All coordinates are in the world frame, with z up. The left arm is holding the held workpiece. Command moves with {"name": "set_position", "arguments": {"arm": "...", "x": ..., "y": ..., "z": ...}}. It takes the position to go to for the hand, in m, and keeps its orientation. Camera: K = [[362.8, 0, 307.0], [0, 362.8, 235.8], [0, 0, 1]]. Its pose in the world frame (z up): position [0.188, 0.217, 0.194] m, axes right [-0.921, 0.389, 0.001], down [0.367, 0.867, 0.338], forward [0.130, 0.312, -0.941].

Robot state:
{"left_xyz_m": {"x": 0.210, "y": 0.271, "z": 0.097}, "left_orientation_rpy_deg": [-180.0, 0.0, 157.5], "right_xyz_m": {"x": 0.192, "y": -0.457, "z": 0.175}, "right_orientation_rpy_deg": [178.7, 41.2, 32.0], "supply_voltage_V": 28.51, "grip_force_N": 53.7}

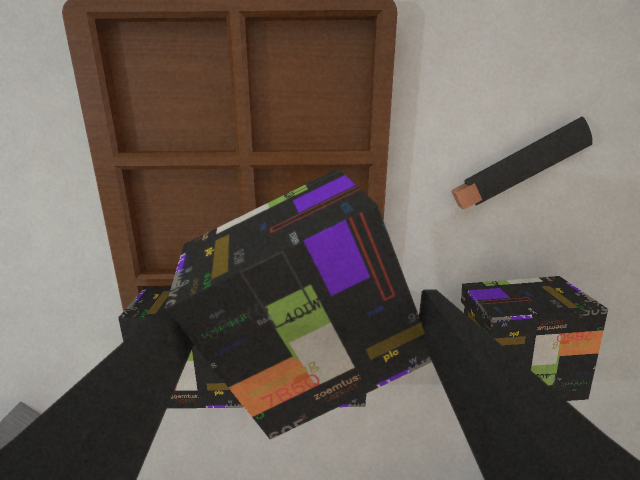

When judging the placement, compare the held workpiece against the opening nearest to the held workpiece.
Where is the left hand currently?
{"x": 0.210, "y": 0.271, "z": 0.097}
